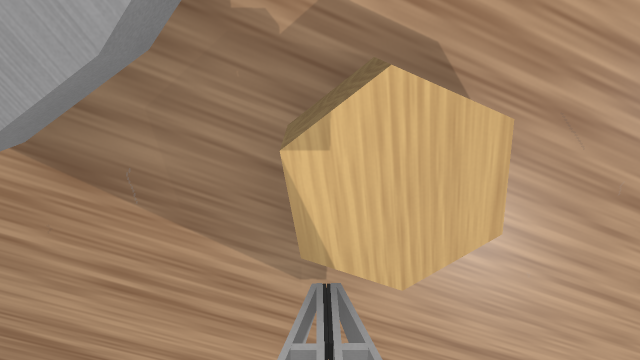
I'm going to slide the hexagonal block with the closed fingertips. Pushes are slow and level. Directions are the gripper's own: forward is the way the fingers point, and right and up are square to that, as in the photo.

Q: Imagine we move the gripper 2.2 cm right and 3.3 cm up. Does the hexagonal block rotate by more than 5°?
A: Yes.

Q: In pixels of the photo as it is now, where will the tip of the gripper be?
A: (401, 207)
